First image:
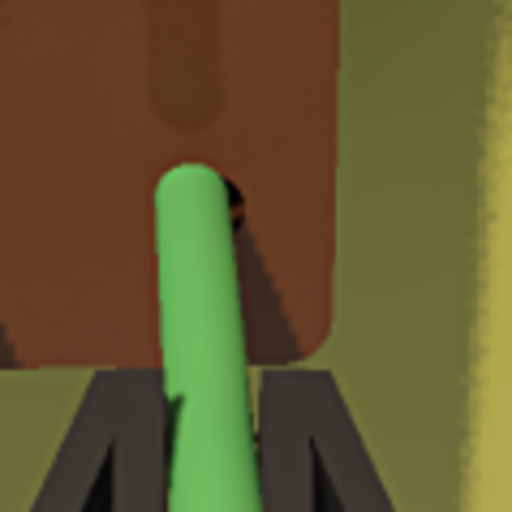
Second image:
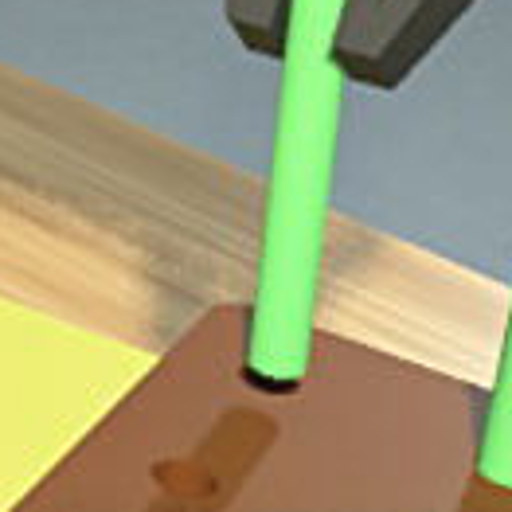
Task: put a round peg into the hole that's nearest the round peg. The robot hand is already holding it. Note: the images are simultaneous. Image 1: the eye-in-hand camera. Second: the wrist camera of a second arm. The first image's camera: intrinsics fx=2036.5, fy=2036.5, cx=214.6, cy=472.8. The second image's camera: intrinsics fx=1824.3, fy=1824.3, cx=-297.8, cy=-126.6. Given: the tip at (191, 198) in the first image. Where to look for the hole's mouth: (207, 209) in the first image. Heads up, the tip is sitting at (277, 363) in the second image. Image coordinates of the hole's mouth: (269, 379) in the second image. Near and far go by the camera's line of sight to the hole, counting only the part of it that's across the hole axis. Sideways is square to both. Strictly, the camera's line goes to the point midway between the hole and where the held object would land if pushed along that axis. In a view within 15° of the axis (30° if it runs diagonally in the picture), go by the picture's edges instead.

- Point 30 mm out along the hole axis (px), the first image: (206, 458)
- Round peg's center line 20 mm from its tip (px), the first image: (203, 348)
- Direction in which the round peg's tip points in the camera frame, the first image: [-0.04, -0.54, 0.84]
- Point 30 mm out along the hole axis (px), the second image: (328, 54)
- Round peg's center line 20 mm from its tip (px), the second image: (304, 144)
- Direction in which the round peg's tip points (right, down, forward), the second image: [-0.03, 0.96, 0.26]
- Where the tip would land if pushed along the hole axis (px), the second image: (271, 394)
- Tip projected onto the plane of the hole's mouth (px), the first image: (192, 177)
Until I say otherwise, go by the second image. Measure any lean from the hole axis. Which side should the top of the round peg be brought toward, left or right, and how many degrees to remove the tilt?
Right, 3°
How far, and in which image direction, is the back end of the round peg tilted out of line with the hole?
3° to the left
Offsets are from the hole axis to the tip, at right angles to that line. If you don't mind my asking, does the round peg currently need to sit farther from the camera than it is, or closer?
farther
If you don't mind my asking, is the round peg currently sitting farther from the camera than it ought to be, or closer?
closer
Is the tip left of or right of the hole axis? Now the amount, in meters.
0.0004 m right
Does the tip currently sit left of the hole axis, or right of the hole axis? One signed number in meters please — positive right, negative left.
0.0004
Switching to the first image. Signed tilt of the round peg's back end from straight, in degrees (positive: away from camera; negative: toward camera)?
-2°
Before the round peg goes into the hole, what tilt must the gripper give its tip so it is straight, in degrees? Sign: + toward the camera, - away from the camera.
+2°
